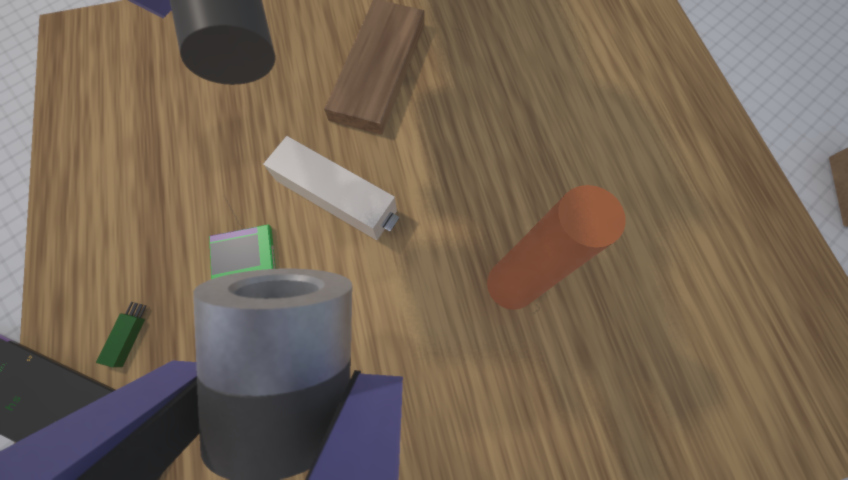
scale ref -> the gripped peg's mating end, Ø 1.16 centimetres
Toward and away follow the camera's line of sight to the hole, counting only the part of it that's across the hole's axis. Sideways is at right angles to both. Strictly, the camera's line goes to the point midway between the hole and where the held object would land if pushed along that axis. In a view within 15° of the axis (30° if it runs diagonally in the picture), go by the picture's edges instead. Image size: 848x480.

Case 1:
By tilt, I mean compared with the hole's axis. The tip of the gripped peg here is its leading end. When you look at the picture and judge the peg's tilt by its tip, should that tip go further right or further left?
The tip should go further left.

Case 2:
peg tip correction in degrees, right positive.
-10

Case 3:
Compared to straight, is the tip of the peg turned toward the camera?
Yes

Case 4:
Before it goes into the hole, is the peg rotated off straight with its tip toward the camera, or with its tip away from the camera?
It's rotated with its tip toward the camera.

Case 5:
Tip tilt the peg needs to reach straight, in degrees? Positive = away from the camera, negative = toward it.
+24°

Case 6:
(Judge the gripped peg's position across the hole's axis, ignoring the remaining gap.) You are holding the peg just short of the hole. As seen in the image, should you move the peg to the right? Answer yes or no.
Yes

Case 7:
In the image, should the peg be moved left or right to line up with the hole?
Right
